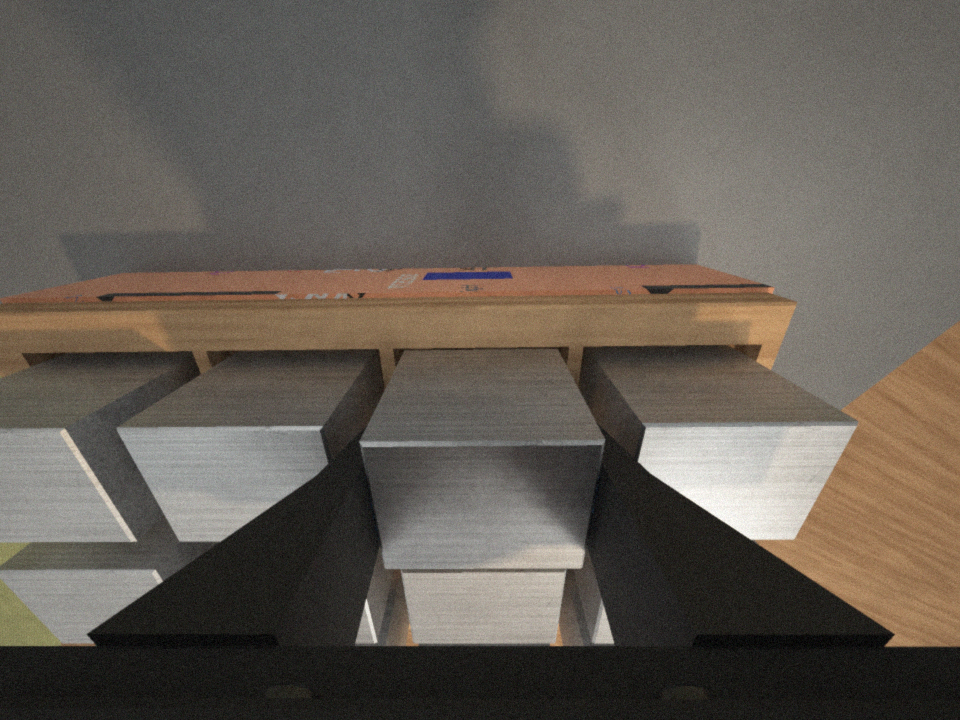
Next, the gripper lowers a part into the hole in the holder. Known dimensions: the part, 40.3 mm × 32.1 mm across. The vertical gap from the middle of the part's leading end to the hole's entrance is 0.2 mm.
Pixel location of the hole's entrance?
(481, 409)
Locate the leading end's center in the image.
(481, 400)
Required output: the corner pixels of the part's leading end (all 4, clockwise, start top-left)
(407, 351), (554, 350), (546, 443), (417, 444)
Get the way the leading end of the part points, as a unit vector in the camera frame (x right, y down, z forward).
[0.01, -0.43, 0.90]
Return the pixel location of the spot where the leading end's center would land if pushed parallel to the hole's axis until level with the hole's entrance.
(481, 400)
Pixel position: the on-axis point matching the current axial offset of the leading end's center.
(481, 409)
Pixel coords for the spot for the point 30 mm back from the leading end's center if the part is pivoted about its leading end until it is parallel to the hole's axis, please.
(482, 476)
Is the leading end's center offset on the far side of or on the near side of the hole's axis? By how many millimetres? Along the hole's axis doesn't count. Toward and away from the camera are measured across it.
Near side, 3.0 mm
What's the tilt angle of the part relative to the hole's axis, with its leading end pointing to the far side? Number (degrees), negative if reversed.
0
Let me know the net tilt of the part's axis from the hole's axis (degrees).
0°
